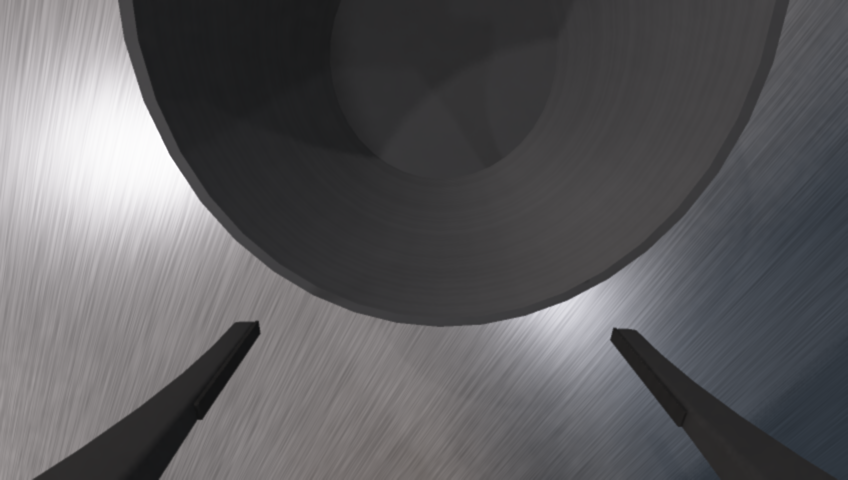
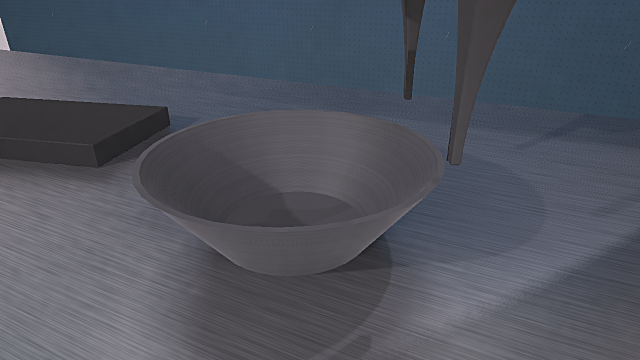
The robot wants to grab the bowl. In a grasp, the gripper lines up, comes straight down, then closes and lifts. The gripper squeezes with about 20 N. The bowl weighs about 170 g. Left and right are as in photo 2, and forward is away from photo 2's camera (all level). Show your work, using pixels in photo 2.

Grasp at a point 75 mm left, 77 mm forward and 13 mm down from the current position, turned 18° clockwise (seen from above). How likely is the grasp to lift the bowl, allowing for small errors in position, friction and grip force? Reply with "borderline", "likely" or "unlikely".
Open fingertips: (267, 130) and (318, 91)
Their height above the table: 55 mm
Way in: clear.
Between the pads: nothing. They close 3 mm short of it.
Answer: unlikely
